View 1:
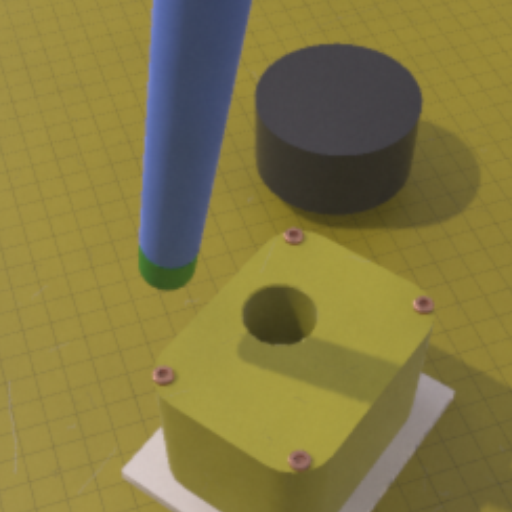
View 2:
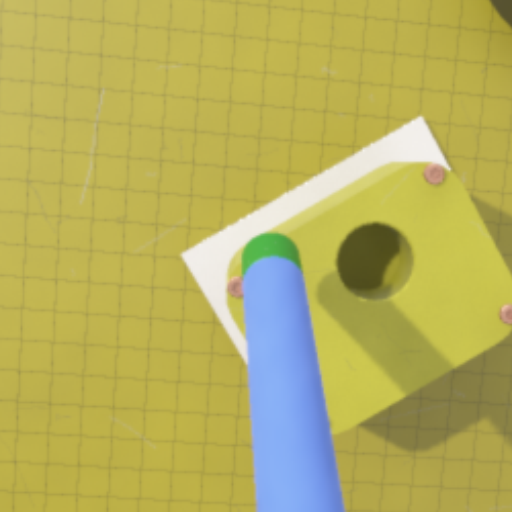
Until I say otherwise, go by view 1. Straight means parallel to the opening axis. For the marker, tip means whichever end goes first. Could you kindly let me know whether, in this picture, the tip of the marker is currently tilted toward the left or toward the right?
The tip is tilted toward the left.

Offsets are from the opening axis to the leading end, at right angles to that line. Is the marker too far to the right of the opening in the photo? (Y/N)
N

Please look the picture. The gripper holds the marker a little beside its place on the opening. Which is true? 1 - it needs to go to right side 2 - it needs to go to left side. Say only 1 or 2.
1

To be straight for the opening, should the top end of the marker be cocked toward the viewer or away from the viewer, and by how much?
Away from the viewer, 18°

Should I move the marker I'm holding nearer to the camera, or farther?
I should move it farther.

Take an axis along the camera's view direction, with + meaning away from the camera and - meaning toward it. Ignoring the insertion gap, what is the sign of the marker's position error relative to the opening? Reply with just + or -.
-
